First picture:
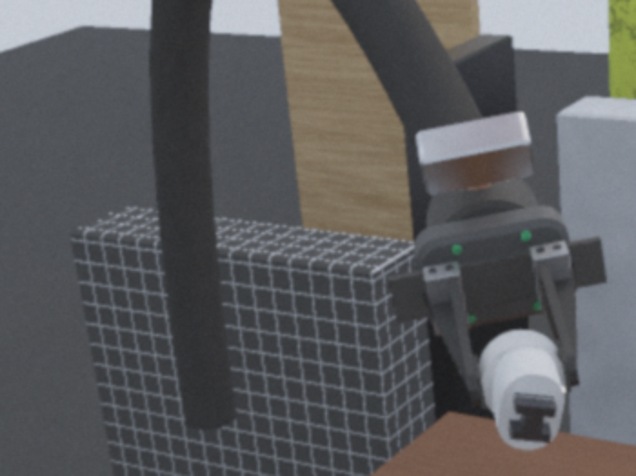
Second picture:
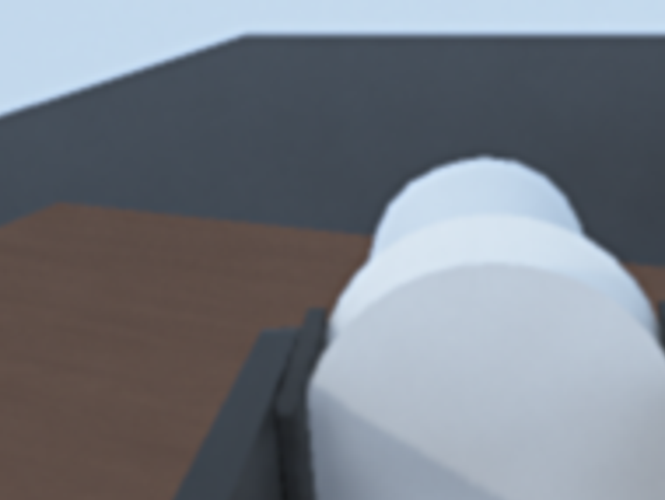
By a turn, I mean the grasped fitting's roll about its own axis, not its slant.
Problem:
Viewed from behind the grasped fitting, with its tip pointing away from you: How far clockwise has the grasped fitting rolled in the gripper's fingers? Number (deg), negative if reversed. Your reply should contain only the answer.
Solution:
-18
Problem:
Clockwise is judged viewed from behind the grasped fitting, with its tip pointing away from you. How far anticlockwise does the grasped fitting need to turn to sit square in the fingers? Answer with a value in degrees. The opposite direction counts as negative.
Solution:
-18
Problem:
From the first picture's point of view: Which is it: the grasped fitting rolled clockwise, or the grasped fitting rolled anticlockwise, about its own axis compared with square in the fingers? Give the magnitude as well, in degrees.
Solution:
clockwise, 18°
